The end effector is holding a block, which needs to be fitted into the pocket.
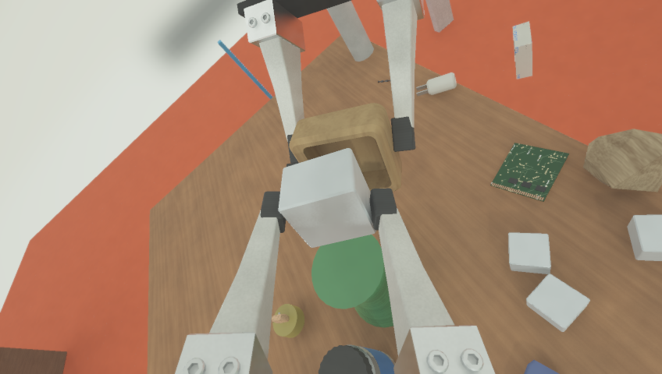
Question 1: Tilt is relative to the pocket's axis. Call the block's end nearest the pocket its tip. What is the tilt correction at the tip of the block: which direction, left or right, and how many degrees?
Right, 11°
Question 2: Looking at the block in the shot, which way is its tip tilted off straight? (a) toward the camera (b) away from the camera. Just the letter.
b
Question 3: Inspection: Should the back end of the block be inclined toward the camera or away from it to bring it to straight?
The back end should be inclined 5° away from the camera.
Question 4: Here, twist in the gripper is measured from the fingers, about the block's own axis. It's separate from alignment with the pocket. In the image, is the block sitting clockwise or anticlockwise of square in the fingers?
anticlockwise
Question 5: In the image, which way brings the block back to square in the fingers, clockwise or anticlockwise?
clockwise
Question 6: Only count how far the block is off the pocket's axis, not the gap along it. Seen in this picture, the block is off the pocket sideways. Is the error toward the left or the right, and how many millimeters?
Toward the left, 8.3 mm
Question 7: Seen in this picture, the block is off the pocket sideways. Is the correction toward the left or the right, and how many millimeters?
Toward the right, 8.3 mm
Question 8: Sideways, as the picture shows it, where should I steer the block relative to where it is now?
Further right
